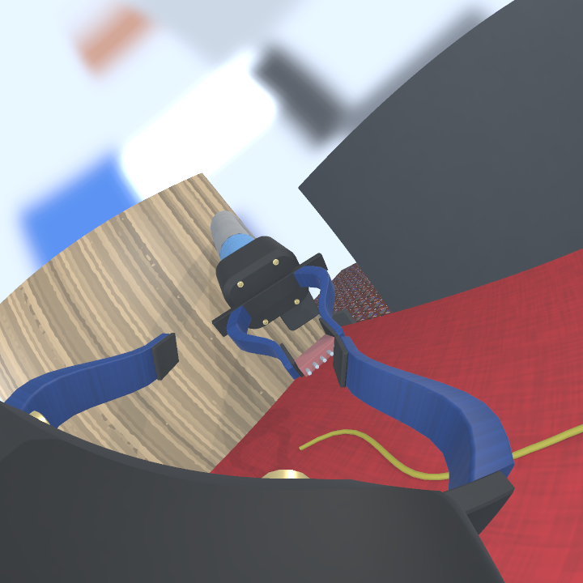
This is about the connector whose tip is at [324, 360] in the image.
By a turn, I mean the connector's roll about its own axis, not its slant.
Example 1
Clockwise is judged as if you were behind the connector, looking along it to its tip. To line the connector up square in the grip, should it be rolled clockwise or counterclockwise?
Counterclockwise
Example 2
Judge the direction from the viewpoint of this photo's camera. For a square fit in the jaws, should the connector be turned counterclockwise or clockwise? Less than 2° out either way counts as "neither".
Clockwise
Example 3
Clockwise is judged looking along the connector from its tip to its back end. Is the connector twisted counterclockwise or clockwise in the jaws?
Counterclockwise
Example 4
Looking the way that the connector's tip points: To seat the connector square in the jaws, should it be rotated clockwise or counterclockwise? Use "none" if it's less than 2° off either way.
Counterclockwise
